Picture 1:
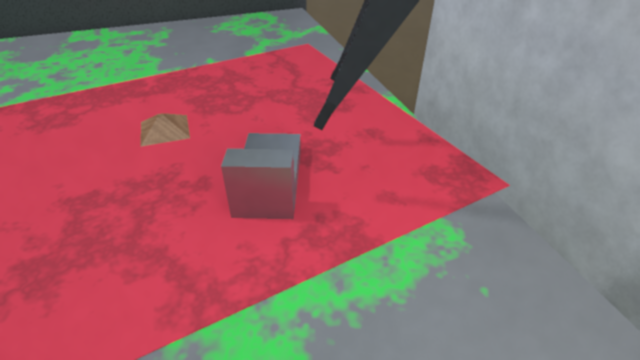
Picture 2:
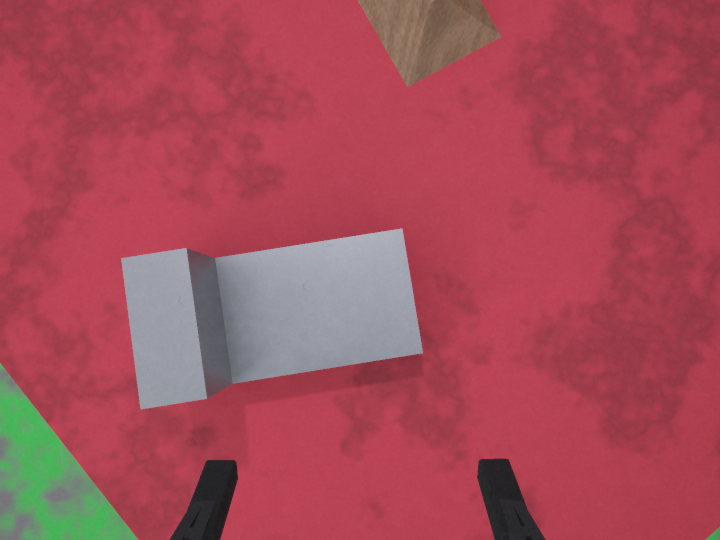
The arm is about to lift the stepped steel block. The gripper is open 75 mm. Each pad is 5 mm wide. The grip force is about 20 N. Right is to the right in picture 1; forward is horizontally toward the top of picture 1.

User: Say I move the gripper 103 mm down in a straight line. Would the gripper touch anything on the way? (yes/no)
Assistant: yes
